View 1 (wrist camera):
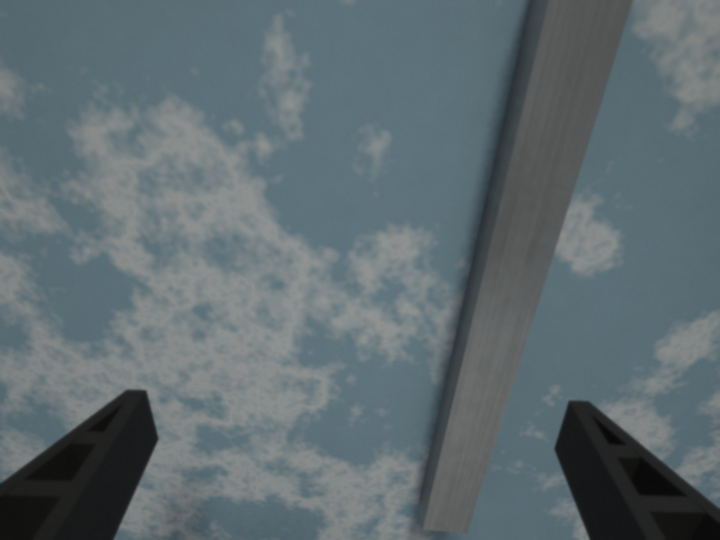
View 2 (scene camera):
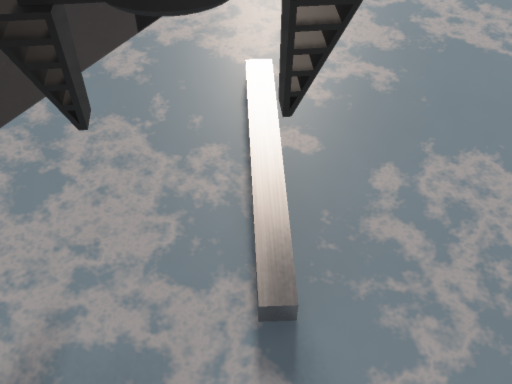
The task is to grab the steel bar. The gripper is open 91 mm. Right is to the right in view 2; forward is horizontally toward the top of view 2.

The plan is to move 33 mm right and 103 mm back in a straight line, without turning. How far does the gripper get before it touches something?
All the way
